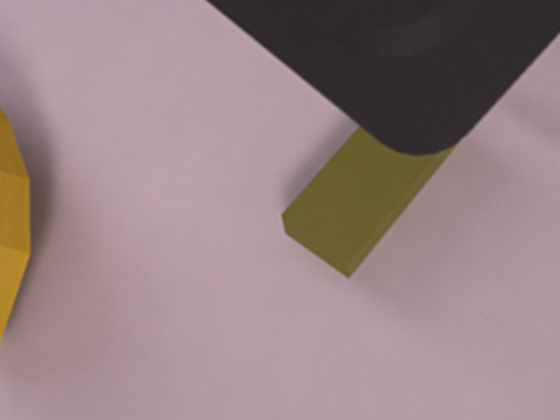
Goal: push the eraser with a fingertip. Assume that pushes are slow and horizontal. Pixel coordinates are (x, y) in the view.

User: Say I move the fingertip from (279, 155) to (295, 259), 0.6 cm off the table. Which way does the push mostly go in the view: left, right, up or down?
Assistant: down

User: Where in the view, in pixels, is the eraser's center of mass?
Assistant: (377, 173)

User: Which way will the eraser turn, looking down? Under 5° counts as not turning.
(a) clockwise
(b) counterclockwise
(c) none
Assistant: b
